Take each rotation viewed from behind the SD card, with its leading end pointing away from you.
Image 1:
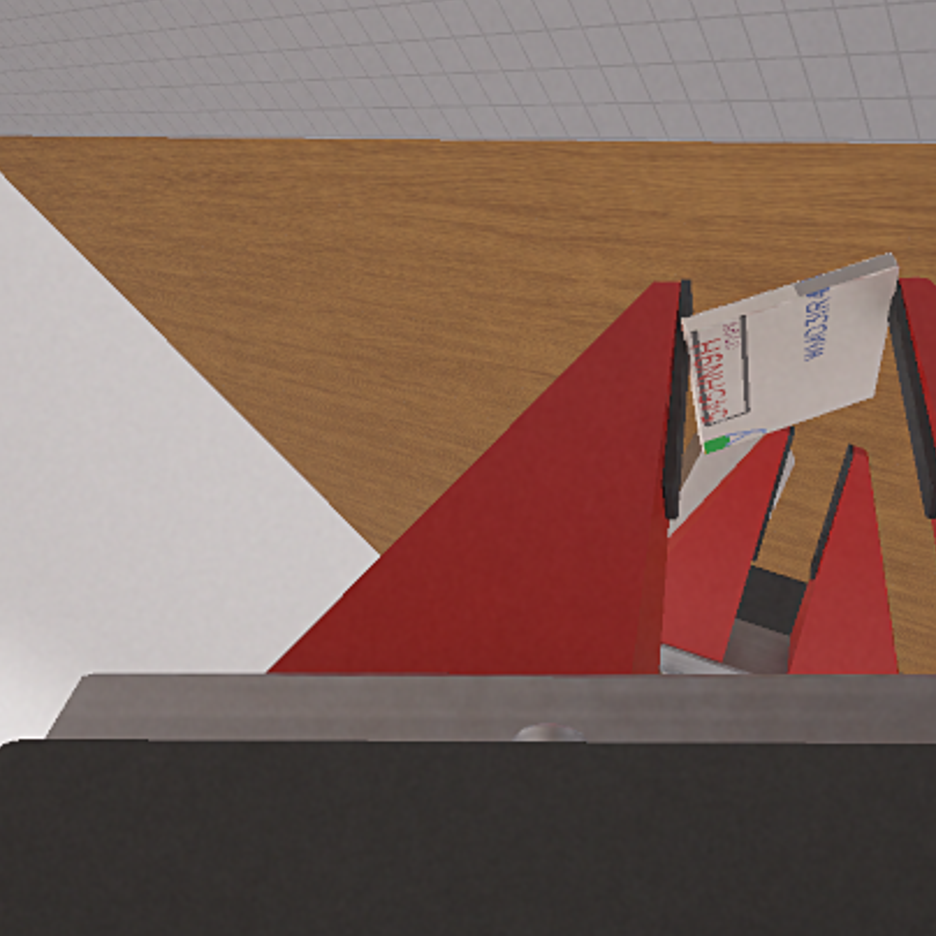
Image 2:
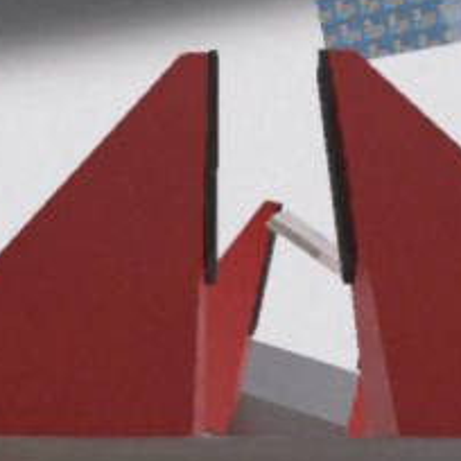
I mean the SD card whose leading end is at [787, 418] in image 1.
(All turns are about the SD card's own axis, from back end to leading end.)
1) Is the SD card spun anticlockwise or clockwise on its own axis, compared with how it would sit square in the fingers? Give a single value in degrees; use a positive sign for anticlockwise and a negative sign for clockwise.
20
